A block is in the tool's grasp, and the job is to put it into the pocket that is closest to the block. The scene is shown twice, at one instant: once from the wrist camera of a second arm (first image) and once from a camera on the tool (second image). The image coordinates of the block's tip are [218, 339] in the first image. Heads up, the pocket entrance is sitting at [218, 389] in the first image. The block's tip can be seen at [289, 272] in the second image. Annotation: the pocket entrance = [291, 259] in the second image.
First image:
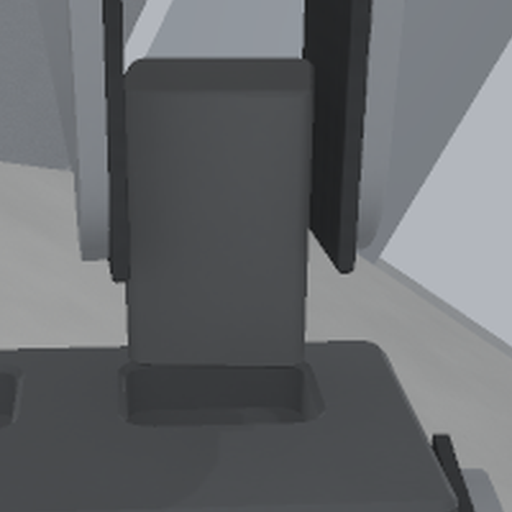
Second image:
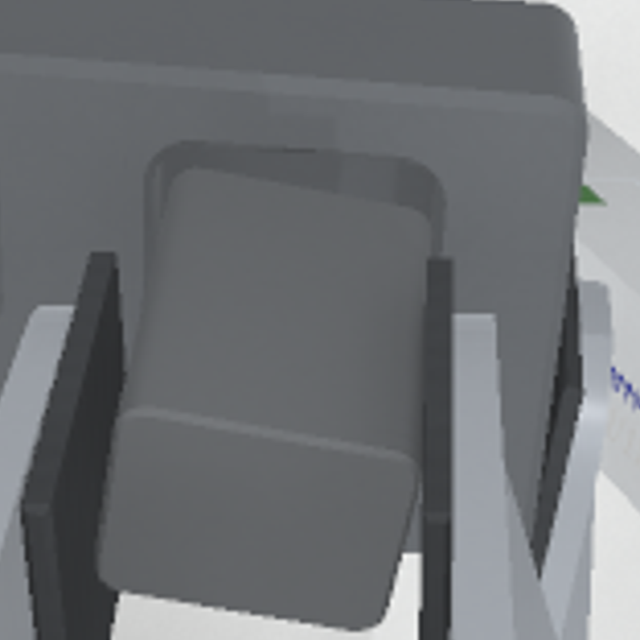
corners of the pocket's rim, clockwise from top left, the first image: [123, 362], [301, 357], [322, 419], [125, 424]
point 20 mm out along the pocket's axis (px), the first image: [219, 198]
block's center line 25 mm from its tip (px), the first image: [218, 91]
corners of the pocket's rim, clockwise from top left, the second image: [153, 146], [439, 168], [420, 363], [152, 344]
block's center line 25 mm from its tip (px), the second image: [256, 510]
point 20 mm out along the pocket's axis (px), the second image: [271, 424]
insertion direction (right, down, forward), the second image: [0.02, -0.57, 0.82]
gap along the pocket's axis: 4.8 mm
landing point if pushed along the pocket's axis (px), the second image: [294, 237]
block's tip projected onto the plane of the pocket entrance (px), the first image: [218, 382]

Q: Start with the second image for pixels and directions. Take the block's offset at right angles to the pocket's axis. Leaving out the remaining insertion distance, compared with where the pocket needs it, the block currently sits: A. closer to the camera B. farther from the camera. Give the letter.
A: A

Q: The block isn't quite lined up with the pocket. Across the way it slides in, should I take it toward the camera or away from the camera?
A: away

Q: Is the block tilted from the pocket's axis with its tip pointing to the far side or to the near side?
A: near side

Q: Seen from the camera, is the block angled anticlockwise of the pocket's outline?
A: No

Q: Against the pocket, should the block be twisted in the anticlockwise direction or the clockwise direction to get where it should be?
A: anticlockwise

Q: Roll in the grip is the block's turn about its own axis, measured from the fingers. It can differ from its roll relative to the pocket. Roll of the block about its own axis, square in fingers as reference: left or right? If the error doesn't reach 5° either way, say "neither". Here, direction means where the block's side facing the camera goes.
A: right

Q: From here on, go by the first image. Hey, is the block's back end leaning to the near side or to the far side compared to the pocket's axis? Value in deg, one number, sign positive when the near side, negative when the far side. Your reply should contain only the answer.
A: 2

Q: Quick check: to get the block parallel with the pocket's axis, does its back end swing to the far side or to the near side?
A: far side
